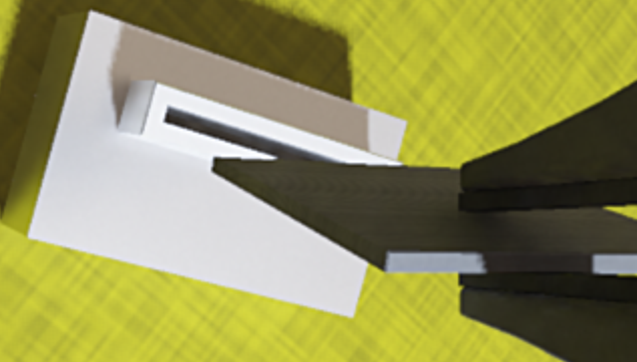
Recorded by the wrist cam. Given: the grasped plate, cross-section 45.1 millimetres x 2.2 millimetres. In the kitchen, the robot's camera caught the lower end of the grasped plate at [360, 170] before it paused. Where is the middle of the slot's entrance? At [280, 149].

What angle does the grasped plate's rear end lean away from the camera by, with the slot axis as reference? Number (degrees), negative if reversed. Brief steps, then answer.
Leading end at [360, 170]
30 mm back along its center line: [481, 222]
If it were straight, that would be at [493, 189]
The difference has a component of 5.0 px nearer to the camera
At about 6.92 px/mm, that's 5.0 / 6.92 = 0.7 mm
Its rear end leans asin(0.7 / 30) = 1° that way, so its leading end points further from the camera
So: -1
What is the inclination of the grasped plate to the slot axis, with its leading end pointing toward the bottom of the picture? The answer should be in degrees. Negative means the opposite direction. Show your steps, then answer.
Leading end at [360, 170]
30 mm back along its center line: [481, 222]
If it were straight, that would be at [493, 189]
The difference has a component of 34.2 px toward the bottom of the picture
At about 8.6 px/mm, that's 34.2 / 8.6 = 4.0 mm
Its rear end leans asin(4.0 / 30) = 8° that way, so its leading end points toward the top of the picture
So: -8
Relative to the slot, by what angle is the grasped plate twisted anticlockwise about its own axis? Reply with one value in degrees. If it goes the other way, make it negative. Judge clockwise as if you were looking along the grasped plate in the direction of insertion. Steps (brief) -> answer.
Across its leading end, its midline runs from [359, 178] to [361, 162]
Matched to the slot, that would run from [357, 177] to [363, 163]
So it's rolled about 13° anticlockwise
So: 13
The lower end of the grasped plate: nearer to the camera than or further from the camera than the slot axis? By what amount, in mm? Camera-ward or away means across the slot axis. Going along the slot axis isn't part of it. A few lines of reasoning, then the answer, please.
Leading end at [360, 170], slot at [280, 149]
Gap along the axis ≈ 44.4 mm
Pushed straight in, it lands at [230, 151]
Its miss has a component of 48.9 px nearer to the camera
Scale that way ≈ 5.05 px/mm
Offset = 48.9 / 5.05 = 9.7 mm
So: 9.7 mm nearer
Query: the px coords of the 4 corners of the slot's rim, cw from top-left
[167, 104], [386, 174], [381, 191], [162, 122]
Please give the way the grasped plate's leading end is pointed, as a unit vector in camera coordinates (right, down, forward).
[-0.39, -0.25, 0.89]
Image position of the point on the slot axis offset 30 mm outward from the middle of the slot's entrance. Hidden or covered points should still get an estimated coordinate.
[367, 161]
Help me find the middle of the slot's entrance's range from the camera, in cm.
20.1 cm
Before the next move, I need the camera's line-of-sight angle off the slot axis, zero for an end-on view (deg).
27
